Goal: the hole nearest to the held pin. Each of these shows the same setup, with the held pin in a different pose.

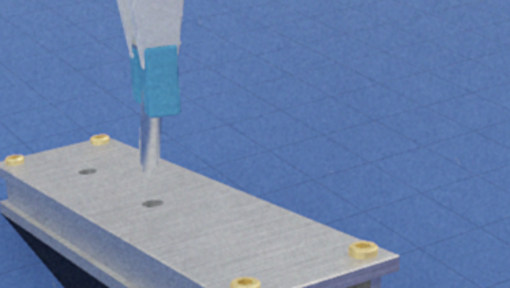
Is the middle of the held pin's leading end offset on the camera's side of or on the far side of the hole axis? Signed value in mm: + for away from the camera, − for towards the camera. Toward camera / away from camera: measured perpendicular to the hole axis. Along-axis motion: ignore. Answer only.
-0.3
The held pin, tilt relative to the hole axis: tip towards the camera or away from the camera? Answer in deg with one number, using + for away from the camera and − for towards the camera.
6
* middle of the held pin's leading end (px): [147, 186]
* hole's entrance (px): [152, 203]
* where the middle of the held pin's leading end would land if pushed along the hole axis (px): [148, 204]
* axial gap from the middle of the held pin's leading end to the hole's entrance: 5.2 mm

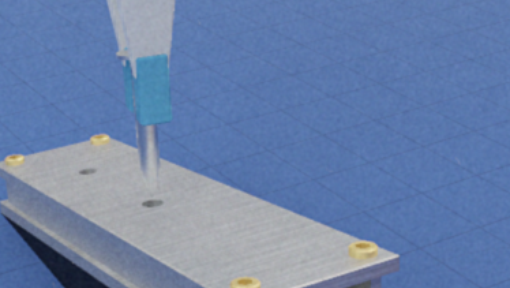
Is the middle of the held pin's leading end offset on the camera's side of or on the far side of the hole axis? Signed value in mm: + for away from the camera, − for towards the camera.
0.0
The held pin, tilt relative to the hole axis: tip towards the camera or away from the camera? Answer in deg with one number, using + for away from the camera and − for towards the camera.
0
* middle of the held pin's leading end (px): [152, 196]
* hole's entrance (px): [152, 203]
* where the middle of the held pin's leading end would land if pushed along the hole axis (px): [152, 203]
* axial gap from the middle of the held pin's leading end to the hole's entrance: 2.1 mm

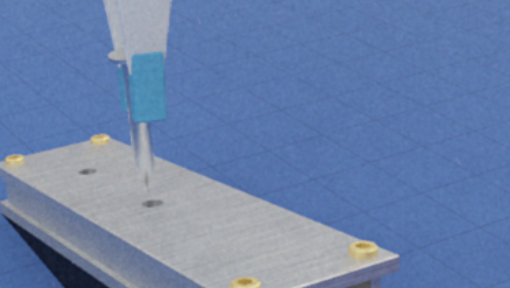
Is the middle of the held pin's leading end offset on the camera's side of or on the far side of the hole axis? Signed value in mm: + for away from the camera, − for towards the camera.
6.5
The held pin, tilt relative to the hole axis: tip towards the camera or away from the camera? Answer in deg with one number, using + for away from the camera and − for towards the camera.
5
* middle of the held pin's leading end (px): [147, 191]
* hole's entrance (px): [152, 203]
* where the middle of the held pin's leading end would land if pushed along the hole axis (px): [147, 196]
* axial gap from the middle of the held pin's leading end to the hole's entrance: 1.5 mm

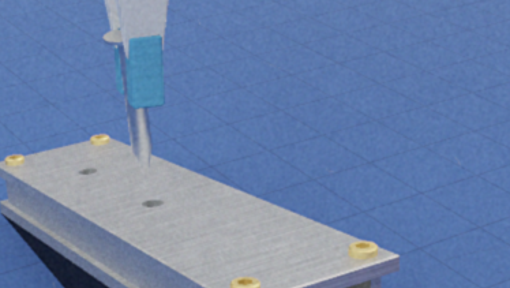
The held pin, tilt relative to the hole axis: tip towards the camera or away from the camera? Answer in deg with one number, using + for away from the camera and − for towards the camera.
7
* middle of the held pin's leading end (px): [145, 176]
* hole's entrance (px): [152, 203]
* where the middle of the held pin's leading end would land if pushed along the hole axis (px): [147, 203]
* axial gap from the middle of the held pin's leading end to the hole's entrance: 7.9 mm

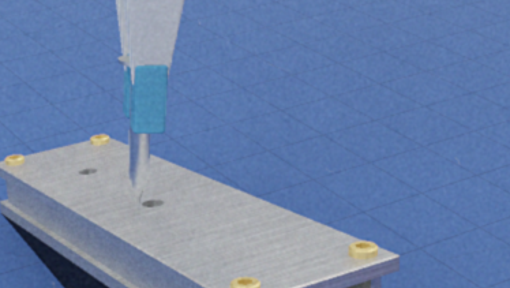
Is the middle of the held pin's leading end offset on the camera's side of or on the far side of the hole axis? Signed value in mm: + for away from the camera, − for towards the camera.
-0.7
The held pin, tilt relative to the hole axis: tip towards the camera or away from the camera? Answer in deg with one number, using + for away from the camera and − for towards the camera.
0
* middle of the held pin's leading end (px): [137, 203]
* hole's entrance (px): [152, 203]
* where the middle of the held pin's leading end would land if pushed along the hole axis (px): [137, 205]
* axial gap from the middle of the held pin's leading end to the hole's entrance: 0.5 mm

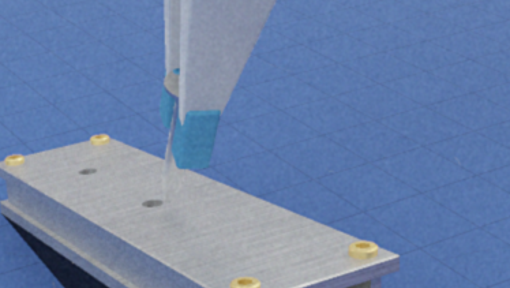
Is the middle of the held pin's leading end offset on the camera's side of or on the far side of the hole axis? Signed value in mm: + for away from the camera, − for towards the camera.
-6.5
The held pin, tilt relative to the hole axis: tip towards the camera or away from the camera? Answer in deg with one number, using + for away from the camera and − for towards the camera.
25
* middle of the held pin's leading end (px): [167, 204]
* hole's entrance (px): [152, 203]
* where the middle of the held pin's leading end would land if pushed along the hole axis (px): [167, 210]
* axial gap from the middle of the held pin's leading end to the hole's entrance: 1.5 mm

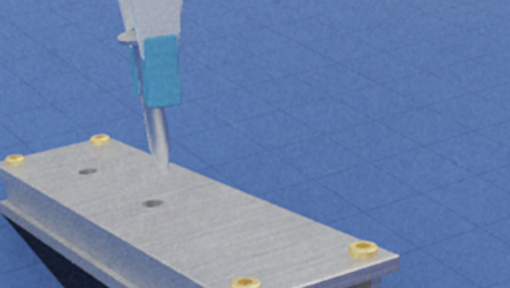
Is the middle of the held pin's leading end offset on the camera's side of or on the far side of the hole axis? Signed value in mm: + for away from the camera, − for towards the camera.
-1.6
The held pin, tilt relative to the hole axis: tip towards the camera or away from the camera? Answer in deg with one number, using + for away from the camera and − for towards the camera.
5
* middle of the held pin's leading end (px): [165, 177]
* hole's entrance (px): [152, 203]
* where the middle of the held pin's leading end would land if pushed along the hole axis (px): [167, 204]
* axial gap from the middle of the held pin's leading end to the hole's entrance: 7.7 mm

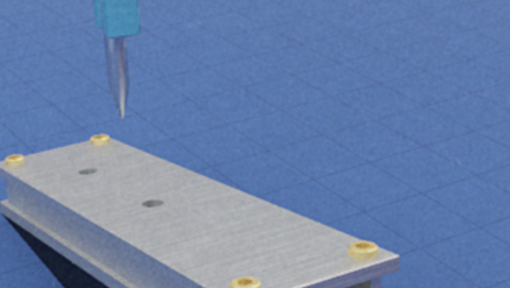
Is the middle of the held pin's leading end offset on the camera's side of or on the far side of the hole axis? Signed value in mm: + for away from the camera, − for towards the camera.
-1.3
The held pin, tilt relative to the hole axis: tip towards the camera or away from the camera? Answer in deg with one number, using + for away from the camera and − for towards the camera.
0
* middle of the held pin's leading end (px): [122, 117]
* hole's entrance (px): [152, 203]
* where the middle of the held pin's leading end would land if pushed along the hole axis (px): [130, 207]
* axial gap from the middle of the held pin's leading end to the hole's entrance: 25.2 mm
